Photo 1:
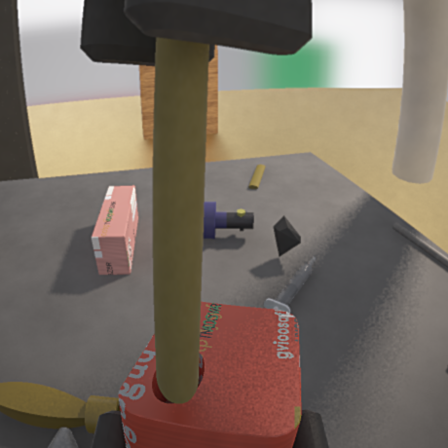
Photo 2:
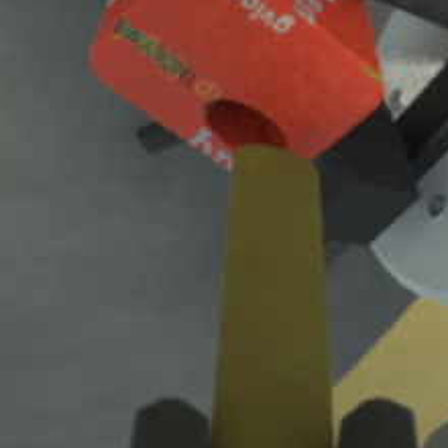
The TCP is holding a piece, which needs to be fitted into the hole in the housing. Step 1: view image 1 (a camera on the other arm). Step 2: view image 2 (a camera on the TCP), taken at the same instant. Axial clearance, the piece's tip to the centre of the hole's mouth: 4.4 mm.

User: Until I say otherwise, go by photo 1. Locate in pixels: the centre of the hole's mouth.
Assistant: [179, 373]
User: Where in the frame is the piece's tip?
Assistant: [177, 373]
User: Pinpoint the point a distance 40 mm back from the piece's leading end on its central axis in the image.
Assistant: [181, 68]
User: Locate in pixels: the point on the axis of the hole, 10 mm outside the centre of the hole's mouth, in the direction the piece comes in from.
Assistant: [179, 323]
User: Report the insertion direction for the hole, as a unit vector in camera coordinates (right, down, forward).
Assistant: [-0.03, 0.99, 0.12]
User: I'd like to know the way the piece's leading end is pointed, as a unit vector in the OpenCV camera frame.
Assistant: [-0.03, 0.99, 0.12]
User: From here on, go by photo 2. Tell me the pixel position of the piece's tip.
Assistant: [276, 164]
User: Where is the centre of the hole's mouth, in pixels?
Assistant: [246, 130]
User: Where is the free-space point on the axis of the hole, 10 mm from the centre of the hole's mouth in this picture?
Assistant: [243, 179]
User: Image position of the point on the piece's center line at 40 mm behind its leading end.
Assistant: [274, 424]
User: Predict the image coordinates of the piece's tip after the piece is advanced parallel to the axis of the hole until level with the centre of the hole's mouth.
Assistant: [276, 143]
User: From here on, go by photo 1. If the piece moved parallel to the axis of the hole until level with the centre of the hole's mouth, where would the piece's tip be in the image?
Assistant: [177, 394]
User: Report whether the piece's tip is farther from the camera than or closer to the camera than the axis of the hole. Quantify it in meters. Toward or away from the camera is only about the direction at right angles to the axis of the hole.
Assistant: Closer, 0.0048 m
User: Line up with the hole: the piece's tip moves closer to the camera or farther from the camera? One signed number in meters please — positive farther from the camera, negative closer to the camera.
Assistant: 0.0048
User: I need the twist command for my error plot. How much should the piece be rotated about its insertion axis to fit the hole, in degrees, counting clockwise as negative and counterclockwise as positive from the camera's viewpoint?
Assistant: -18°
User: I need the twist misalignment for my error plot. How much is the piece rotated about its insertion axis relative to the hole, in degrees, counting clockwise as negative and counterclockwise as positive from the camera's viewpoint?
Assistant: 18°
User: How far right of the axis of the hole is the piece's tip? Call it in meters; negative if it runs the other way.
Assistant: -0.0003
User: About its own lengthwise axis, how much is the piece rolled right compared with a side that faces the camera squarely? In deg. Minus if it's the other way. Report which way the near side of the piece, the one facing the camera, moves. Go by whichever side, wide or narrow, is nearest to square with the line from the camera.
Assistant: 3
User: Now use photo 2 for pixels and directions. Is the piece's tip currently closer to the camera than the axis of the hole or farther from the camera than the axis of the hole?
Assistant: Farther
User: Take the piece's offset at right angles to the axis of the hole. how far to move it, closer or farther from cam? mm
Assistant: closer, 2.4 mm
